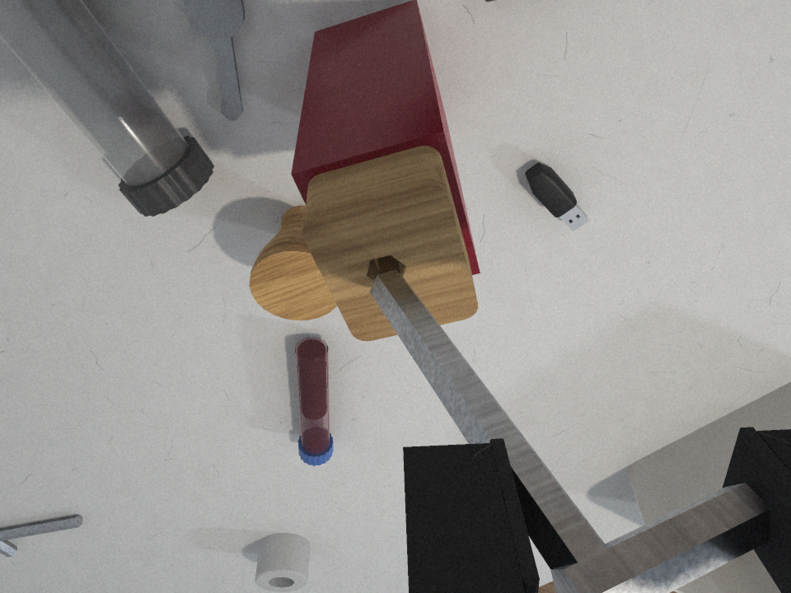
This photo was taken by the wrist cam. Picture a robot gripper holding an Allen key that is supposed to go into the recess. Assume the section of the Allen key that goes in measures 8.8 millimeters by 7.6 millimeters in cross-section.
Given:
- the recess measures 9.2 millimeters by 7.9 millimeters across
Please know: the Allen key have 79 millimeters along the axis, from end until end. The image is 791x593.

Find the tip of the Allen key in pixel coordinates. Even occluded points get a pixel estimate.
(387, 284)
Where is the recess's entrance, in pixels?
(385, 271)
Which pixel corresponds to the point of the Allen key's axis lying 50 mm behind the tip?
(503, 449)
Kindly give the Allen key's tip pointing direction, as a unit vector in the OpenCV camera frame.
[-0.38, -0.54, 0.75]
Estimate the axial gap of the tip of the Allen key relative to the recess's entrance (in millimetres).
3.8 mm
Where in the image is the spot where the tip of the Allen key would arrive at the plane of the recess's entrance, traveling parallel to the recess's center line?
(386, 273)
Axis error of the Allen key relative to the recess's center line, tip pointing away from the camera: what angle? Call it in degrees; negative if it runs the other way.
6
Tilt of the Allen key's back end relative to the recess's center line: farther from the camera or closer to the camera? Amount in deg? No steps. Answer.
Closer, 6°
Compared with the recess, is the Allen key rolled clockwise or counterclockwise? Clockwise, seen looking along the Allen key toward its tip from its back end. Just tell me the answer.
Clockwise
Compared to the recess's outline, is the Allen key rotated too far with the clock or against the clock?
with
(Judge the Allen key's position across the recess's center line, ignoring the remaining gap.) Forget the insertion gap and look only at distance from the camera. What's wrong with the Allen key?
Too far from the camera.
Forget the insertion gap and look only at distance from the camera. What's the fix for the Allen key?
Move it toward the camera.
